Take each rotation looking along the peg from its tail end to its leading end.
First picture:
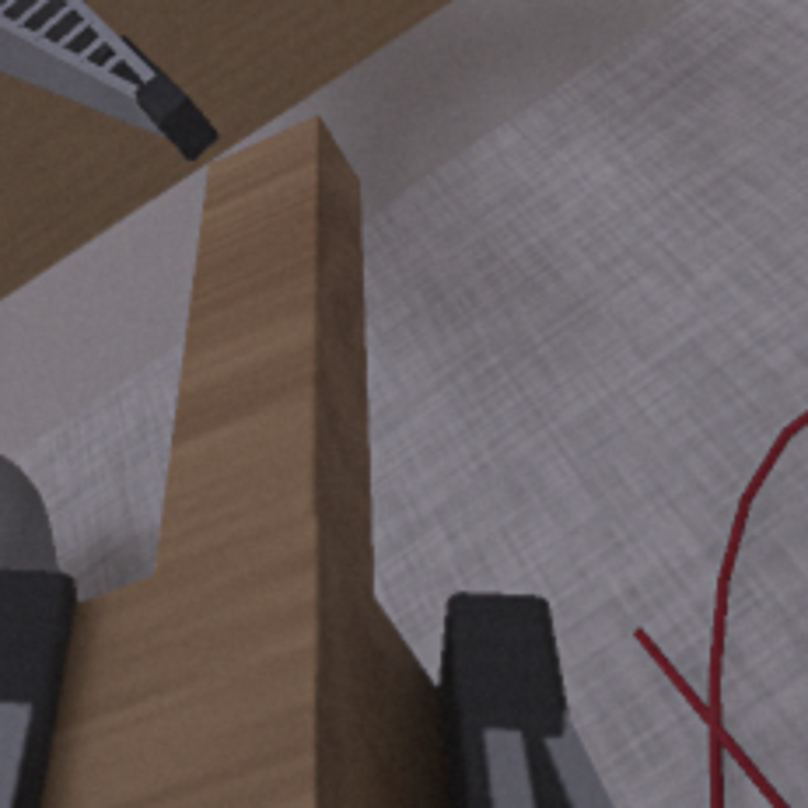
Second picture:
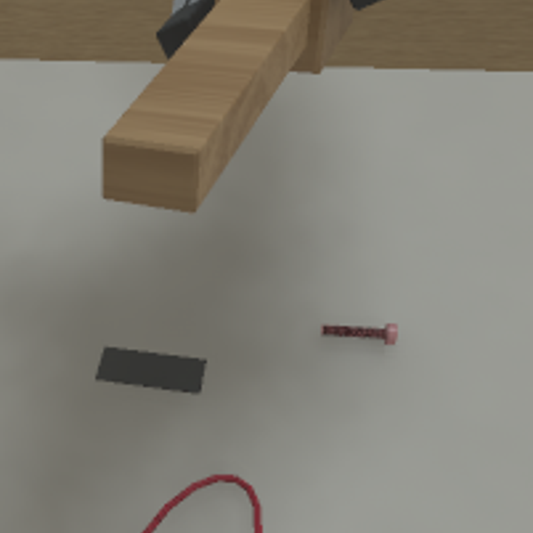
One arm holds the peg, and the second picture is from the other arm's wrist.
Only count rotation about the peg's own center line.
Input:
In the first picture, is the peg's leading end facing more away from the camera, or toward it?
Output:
away

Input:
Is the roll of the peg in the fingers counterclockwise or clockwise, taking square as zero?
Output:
counterclockwise

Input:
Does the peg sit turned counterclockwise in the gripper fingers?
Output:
yes
